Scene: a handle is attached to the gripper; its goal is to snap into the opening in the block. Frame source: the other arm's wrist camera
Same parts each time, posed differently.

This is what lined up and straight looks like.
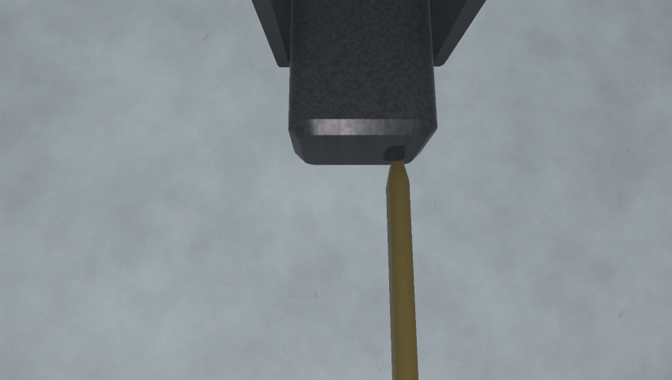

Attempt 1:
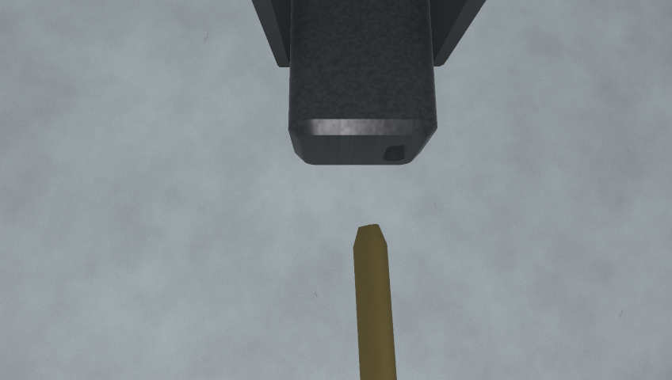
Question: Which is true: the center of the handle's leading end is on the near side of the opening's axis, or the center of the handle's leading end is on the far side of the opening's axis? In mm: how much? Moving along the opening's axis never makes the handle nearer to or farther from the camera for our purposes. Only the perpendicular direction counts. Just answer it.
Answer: far side, 4.0 mm
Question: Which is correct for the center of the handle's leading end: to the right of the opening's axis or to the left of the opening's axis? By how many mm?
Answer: left, 5.9 mm
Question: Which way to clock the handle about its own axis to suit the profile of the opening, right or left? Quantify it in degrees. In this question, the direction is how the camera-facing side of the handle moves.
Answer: left, 30 degrees
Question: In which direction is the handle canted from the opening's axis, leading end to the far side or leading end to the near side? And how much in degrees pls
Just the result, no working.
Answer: 0 degrees
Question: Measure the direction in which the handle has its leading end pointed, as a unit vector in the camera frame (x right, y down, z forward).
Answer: [-0.04, -0.98, 0.22]

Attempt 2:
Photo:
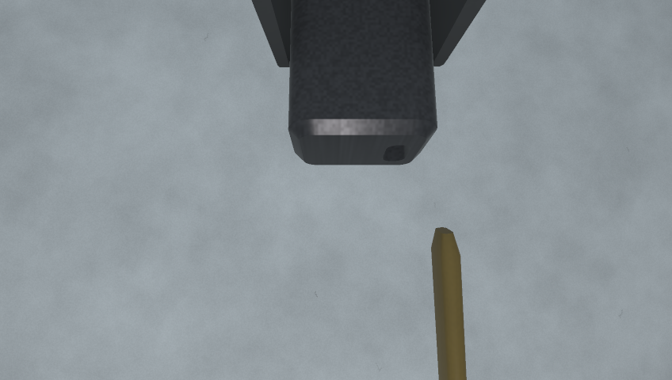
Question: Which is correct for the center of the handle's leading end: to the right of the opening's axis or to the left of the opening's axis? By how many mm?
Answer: right, 8.3 mm
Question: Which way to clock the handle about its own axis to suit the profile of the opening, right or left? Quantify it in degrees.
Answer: left, 1 degree
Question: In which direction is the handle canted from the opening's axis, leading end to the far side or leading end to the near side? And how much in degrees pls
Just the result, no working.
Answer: near side, 20 degrees
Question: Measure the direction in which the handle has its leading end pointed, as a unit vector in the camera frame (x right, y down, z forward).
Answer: [-0.09, -0.99, -0.12]

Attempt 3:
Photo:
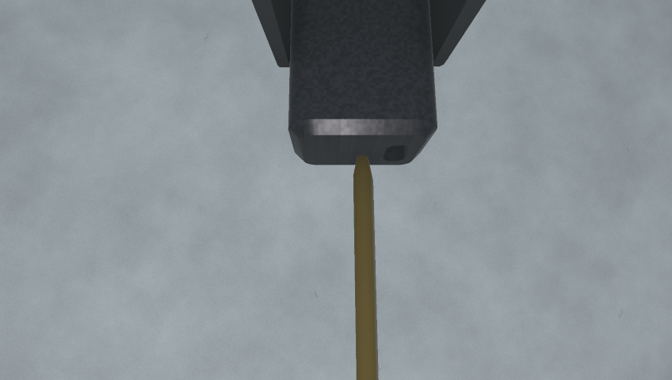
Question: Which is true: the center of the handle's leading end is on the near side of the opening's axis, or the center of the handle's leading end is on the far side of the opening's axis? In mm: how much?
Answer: far side, 2.6 mm
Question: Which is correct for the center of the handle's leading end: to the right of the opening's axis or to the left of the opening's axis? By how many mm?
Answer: left, 6.6 mm
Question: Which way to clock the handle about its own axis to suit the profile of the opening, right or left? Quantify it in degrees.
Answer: right, 10 degrees
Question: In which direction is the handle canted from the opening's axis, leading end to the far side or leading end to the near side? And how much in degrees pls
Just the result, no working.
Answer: 0 degrees
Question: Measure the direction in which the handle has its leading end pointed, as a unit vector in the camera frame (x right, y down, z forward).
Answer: [-0.01, -0.98, 0.21]
